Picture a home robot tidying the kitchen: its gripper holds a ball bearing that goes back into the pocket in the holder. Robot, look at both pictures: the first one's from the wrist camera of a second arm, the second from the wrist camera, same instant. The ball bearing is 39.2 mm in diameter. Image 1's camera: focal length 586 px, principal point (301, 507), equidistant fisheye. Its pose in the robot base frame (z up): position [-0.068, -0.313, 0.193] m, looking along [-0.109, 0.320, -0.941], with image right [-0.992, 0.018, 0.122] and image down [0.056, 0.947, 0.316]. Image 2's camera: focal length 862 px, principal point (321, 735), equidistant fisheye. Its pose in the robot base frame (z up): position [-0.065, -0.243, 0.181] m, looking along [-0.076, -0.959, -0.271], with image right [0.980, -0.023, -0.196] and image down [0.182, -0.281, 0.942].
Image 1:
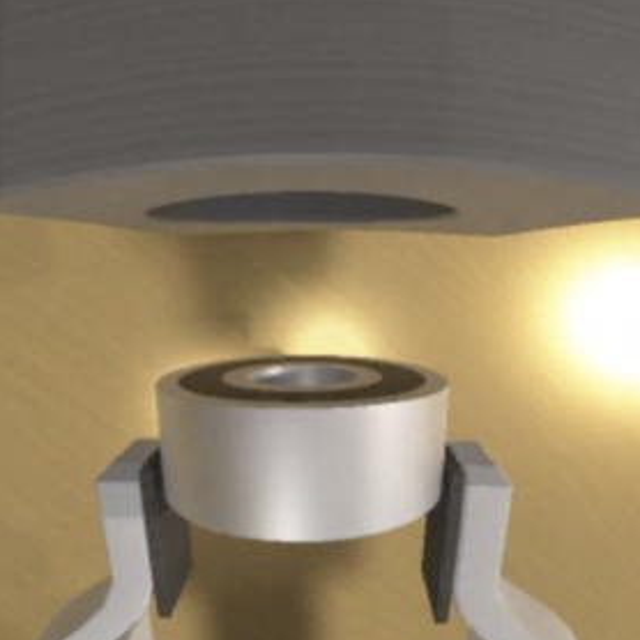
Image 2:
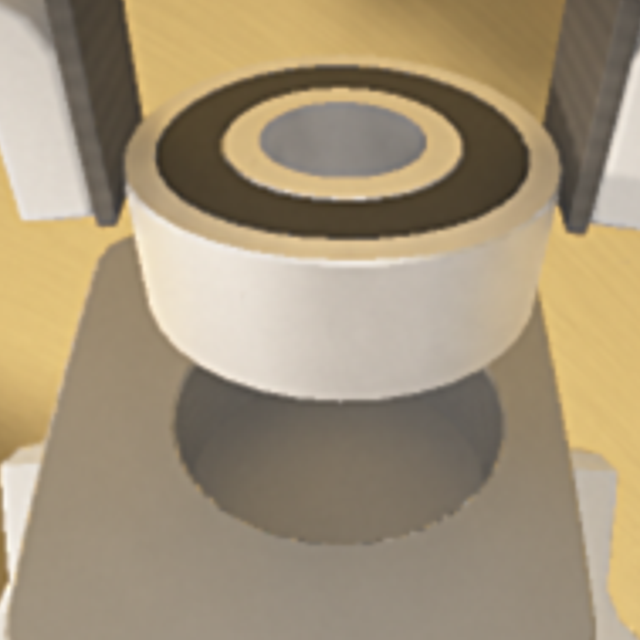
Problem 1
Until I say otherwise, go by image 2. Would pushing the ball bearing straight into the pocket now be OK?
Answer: Yes. It's lined up and straight, so guide it straight in.
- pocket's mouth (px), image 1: (300, 211)
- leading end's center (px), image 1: (301, 374)
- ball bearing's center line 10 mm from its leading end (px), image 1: (302, 445)
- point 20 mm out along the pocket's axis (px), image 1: (301, 360)
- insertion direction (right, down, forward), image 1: [-0.01, -0.92, -0.39]
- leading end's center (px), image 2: (341, 264)
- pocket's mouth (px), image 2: (339, 405)
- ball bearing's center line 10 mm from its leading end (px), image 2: (342, 184)
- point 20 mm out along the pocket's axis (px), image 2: (341, 278)
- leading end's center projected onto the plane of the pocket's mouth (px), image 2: (339, 405)
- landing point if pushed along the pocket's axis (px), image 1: (300, 211)
